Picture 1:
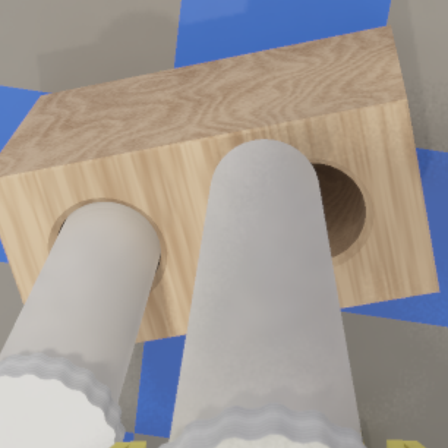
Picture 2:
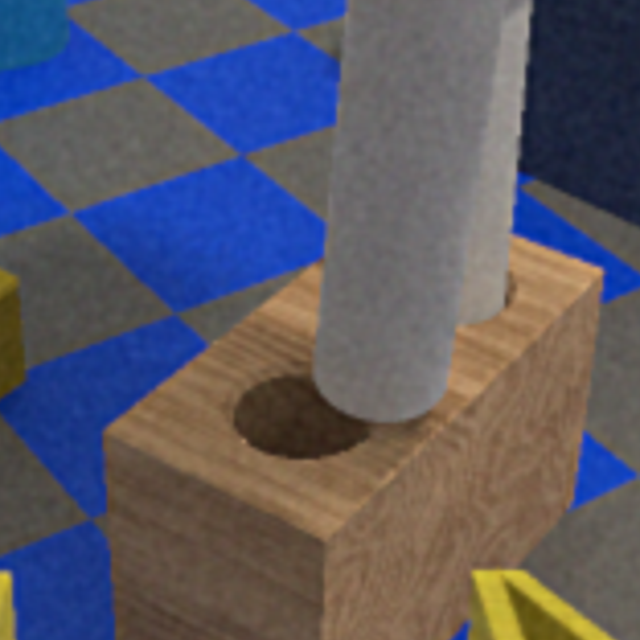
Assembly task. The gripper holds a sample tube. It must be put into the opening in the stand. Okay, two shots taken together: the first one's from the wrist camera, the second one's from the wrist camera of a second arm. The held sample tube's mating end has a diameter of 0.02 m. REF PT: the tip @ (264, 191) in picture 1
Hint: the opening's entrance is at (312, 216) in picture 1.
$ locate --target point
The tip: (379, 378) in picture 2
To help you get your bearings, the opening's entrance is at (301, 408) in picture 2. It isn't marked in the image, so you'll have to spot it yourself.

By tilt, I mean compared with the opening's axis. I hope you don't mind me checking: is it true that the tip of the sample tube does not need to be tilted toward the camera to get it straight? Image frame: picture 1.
No
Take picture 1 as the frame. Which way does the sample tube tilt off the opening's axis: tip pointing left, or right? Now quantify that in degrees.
2° left
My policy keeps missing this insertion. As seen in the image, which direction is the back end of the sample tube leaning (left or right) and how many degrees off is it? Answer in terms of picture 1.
Right, 2 degrees
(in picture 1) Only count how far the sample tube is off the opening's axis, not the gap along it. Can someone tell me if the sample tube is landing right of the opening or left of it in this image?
It's landing left of it.
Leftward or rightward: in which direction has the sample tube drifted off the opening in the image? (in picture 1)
Leftward
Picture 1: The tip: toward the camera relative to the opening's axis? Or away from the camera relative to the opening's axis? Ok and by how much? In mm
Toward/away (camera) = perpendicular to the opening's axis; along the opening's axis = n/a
6.9 mm toward
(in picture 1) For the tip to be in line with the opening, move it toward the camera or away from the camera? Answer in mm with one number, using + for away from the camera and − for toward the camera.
+6.9
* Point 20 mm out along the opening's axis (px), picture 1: (311, 262)
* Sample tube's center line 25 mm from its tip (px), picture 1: (264, 233)
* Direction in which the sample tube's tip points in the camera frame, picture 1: [0.00, -0.34, 0.94]
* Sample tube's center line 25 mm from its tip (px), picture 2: (396, 250)
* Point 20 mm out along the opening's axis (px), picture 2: (304, 300)
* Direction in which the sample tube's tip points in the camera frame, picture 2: [-0.04, 0.75, 0.66]
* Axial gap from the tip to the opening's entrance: 5.6 mm
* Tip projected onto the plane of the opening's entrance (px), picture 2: (378, 407)
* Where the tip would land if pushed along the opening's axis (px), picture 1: (266, 179)
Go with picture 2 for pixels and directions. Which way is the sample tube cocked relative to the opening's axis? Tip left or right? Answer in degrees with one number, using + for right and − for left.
-3
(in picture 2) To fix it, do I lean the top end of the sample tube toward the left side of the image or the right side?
Left side
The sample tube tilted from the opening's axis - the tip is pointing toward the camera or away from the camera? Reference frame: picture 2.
Away
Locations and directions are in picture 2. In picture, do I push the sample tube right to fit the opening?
No
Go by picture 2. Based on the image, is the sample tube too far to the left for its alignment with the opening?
No
